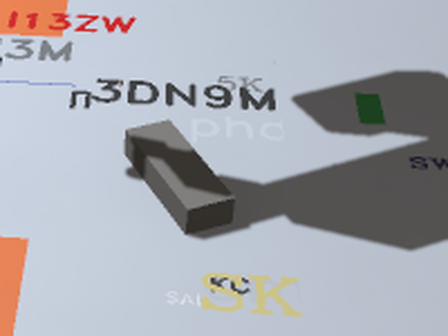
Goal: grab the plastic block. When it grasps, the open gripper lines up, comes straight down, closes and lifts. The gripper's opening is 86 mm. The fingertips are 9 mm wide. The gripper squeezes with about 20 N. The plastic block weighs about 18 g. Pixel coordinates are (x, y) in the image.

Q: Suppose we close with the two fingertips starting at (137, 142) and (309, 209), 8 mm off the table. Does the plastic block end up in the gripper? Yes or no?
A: No
